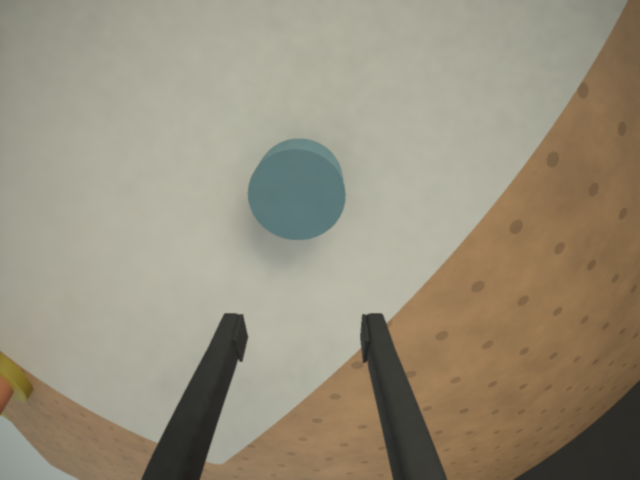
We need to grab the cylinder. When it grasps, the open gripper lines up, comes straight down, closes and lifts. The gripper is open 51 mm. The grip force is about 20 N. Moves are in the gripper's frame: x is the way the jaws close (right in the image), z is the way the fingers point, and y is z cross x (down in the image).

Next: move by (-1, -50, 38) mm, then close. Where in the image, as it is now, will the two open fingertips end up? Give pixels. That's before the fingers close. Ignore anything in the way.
(245, 188) and (354, 186)

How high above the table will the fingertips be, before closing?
6 mm

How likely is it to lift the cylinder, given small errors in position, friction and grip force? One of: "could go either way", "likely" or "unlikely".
likely

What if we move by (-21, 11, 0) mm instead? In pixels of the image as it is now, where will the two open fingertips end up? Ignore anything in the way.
(207, 339) and (313, 342)

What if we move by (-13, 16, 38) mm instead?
(239, 297) and (329, 298)

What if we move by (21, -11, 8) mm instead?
(291, 295) and (405, 293)

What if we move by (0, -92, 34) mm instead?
(237, 98) and (360, 93)

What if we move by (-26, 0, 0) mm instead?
(192, 322) and (300, 326)

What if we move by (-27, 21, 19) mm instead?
(211, 327) and (303, 329)

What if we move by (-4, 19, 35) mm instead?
(256, 305) and (346, 305)

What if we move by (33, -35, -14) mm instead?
(317, 281) and (459, 277)
